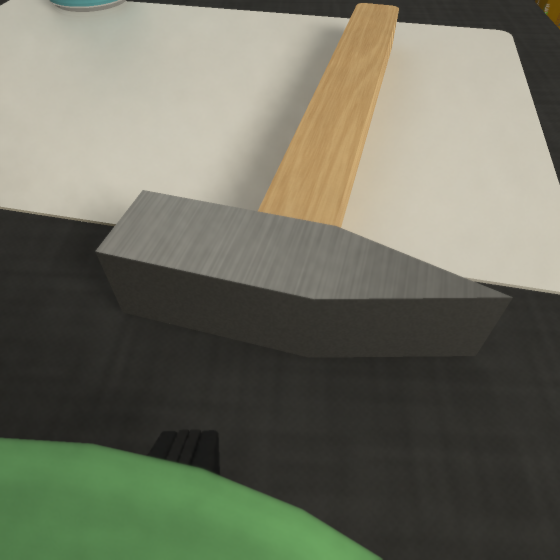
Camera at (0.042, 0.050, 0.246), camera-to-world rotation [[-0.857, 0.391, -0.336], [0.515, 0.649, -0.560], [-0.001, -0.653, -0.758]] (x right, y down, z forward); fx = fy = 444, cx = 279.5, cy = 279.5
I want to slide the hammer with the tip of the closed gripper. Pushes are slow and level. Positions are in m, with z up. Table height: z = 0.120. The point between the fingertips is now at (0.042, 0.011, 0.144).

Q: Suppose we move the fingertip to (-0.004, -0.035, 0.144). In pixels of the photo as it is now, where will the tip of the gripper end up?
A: (267, 259)

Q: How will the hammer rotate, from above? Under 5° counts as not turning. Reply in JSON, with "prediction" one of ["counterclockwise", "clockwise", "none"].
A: {"prediction": "none"}

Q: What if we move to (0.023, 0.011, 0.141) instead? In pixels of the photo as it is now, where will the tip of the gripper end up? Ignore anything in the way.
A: (268, 426)

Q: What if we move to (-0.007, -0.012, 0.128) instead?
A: (313, 336)

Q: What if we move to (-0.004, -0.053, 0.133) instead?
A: (244, 249)

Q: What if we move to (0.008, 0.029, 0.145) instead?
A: (362, 452)

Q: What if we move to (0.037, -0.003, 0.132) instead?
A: (195, 426)

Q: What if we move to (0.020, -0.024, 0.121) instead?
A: (222, 359)

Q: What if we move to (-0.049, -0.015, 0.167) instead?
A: (436, 190)
